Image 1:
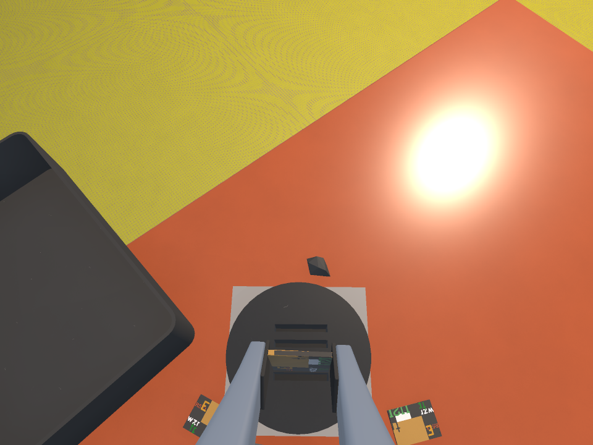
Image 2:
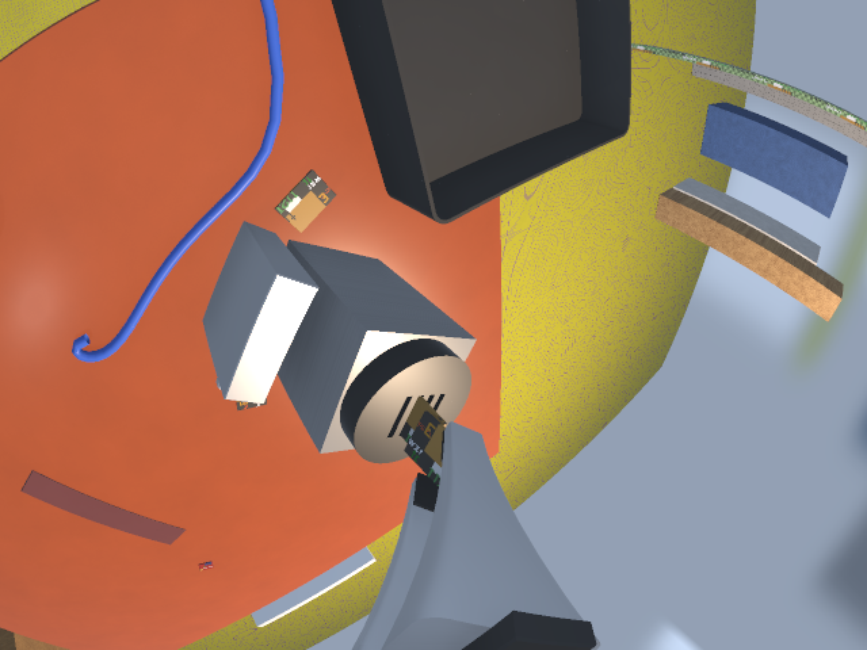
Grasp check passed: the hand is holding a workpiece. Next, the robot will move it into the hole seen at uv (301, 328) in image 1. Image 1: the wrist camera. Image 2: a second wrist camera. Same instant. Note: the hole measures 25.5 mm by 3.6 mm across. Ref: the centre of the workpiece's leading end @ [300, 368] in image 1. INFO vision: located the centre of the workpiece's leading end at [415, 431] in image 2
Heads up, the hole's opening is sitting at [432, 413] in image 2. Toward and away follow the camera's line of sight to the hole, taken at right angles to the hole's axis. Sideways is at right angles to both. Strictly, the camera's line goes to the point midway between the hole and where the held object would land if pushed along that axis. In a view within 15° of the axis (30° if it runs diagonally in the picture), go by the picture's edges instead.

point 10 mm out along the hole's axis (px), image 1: [301, 324]
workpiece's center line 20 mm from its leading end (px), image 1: [300, 359]
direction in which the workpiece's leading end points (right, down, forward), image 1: [0.02, 0.49, 0.87]
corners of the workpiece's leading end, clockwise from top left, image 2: [424, 411], [427, 410], [406, 449], [403, 450]
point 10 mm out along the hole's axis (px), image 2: [444, 426]
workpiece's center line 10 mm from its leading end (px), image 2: [429, 445]
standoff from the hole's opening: 9.8 mm
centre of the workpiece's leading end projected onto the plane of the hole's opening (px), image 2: [403, 417]
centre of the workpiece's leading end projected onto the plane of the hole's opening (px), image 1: [300, 370]

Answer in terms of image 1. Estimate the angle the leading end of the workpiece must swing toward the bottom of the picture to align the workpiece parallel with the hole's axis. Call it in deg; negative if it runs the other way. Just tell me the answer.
-5

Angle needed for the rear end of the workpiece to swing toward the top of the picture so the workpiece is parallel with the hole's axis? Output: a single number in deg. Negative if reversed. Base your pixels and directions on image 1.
-5

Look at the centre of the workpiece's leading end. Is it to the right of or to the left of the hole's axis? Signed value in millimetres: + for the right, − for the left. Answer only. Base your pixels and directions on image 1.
-0.2

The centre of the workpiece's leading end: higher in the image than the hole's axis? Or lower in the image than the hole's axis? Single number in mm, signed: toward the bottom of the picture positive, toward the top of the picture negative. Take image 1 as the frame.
19.2

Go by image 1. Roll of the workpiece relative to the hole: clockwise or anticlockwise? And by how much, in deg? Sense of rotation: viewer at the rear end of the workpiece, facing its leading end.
clockwise, 2°

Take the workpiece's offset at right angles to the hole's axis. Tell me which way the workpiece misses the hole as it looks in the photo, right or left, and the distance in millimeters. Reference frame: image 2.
Left, 11.7 millimeters
